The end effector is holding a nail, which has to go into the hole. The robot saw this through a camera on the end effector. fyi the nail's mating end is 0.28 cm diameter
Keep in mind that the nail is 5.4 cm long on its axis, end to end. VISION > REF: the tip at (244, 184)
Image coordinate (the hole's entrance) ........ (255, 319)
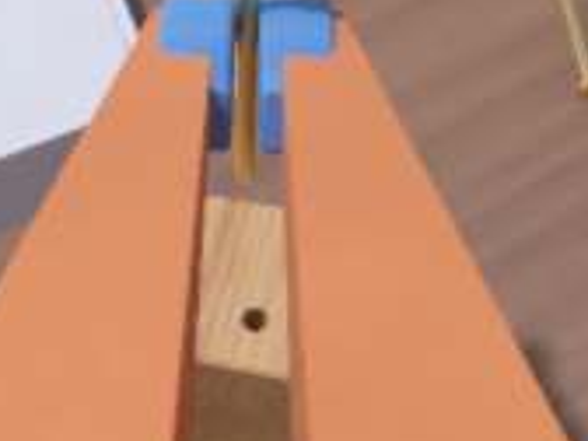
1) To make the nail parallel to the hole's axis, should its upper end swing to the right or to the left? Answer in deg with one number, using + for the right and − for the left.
-8

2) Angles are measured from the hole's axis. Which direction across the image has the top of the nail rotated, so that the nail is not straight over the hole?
Right

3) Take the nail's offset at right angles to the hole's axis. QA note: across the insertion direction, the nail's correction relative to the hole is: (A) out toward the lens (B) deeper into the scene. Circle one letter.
A

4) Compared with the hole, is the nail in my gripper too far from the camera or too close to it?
It's too far from the camera.
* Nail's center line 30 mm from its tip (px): (247, 31)
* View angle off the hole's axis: 29°
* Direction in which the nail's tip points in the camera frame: [-0.02, 0.71, 0.70]
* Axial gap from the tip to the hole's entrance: 24.7 mm
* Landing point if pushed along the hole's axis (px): (268, 279)
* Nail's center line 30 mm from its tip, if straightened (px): (208, 35)
